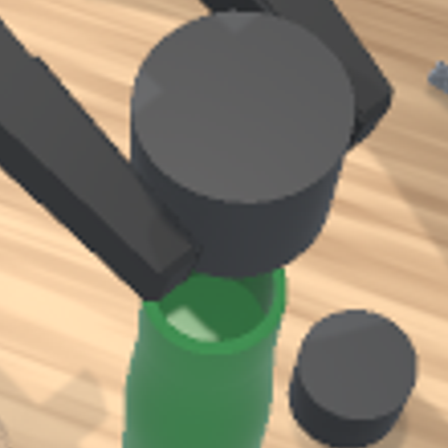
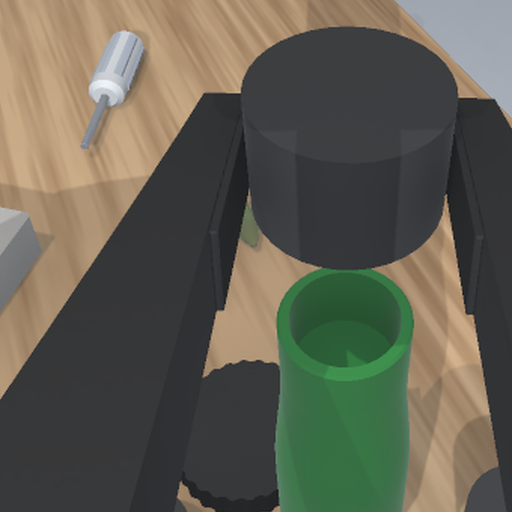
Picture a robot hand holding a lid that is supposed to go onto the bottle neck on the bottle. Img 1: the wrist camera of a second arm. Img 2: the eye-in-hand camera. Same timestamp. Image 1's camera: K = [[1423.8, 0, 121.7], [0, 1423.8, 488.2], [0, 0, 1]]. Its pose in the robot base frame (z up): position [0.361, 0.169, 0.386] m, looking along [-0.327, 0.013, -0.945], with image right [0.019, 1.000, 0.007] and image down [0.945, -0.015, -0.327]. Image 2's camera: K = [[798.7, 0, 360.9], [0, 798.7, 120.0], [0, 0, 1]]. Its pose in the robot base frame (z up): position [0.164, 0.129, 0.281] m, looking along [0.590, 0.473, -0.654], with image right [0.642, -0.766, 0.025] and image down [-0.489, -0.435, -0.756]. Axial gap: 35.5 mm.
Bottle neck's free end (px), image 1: (214, 286)
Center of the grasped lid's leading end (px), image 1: (230, 188)
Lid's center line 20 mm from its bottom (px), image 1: (240, 119)
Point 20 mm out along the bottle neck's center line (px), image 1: (222, 233)
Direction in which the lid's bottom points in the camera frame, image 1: [-0.01, 0.33, 0.94]
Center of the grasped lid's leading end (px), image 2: (347, 194)
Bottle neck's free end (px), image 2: (345, 317)
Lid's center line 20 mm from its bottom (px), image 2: (349, 106)
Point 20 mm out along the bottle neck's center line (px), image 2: (346, 253)
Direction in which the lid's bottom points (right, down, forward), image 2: [-0.02, 0.76, 0.65]
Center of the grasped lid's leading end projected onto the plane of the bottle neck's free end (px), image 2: (345, 316)
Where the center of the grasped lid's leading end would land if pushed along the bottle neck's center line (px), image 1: (215, 287)

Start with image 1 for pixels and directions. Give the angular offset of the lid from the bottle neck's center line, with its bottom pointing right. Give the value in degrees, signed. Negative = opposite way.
0

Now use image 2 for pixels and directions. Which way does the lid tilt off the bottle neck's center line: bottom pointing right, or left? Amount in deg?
0 degrees
